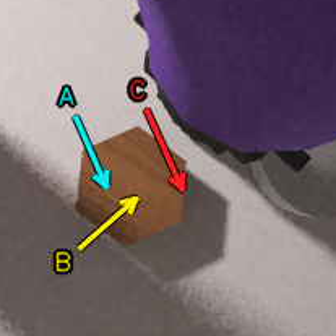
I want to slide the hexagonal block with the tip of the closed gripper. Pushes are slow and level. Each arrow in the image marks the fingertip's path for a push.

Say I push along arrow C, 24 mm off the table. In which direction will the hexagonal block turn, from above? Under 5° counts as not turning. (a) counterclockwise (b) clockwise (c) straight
b

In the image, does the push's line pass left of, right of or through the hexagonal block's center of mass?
Right of it
